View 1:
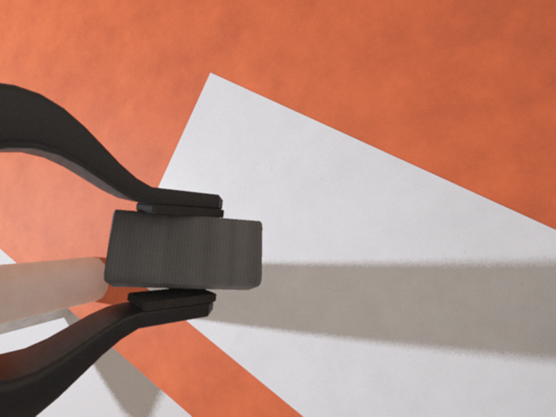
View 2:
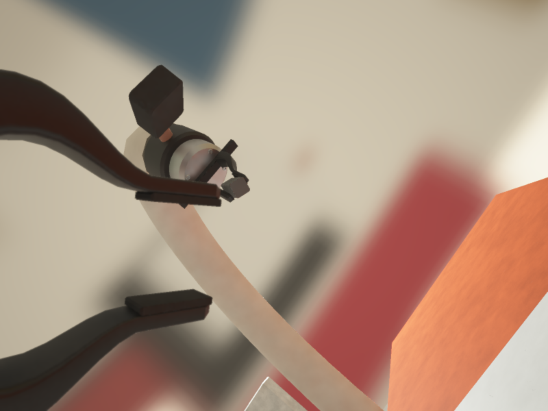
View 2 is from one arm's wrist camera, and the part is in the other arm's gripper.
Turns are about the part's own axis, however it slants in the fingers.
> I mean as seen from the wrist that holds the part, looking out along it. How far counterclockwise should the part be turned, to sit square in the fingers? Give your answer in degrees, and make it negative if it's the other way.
-18.2
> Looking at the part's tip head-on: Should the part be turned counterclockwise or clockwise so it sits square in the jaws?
counterclockwise
